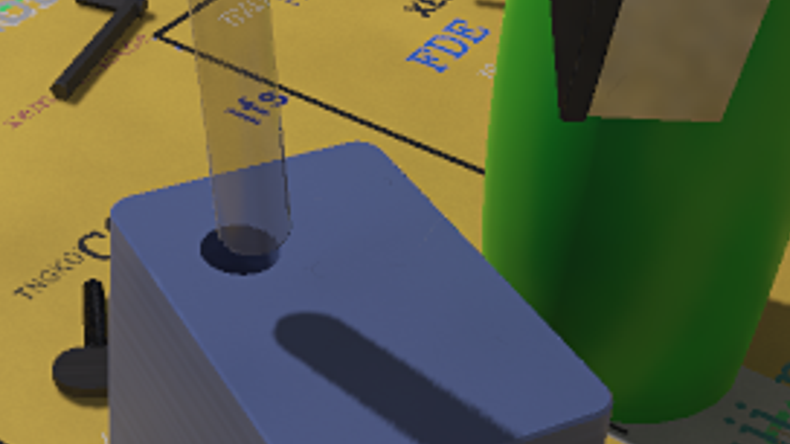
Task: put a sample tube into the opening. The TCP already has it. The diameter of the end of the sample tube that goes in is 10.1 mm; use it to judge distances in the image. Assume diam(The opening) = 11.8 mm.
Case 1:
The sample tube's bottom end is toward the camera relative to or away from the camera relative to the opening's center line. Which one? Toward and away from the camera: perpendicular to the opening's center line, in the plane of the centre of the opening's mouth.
Toward
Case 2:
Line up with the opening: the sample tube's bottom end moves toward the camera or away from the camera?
Away
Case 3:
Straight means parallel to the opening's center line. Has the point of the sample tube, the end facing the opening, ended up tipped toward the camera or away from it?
Away from it
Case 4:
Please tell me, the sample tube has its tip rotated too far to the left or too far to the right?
Too far to the right.
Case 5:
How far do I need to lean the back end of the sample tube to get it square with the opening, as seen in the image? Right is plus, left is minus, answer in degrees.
7°
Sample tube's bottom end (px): [254, 232]
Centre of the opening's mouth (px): [240, 249]
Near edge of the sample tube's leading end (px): [254, 255]
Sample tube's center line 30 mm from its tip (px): [235, 55]
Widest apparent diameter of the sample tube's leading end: 67 px
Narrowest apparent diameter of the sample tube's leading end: 45 px
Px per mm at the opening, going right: 6.9
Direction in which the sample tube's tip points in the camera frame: [0.11, 0.81, 0.57]
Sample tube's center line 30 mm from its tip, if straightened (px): [266, 43]
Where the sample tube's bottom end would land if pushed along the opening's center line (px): [250, 305]
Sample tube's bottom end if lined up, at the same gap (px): [244, 178]
